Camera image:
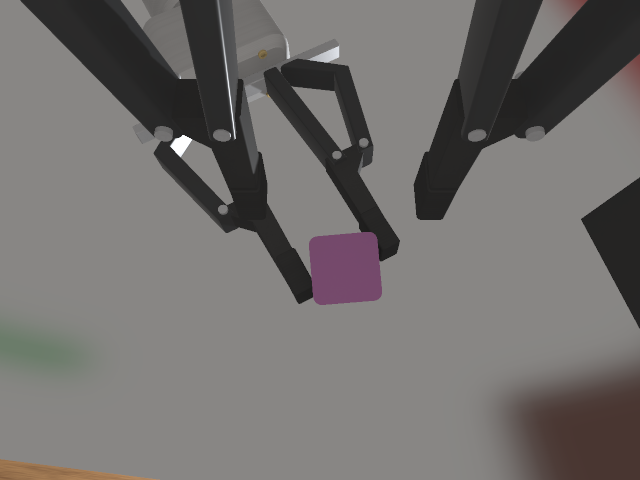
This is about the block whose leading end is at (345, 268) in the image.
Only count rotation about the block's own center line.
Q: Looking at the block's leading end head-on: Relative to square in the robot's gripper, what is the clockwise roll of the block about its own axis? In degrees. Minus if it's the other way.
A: 22
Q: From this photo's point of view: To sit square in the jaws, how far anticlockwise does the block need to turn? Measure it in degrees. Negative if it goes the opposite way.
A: 22
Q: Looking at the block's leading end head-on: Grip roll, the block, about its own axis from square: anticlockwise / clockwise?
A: clockwise
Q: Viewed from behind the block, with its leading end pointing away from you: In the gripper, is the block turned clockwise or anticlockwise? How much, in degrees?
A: anticlockwise, 22°
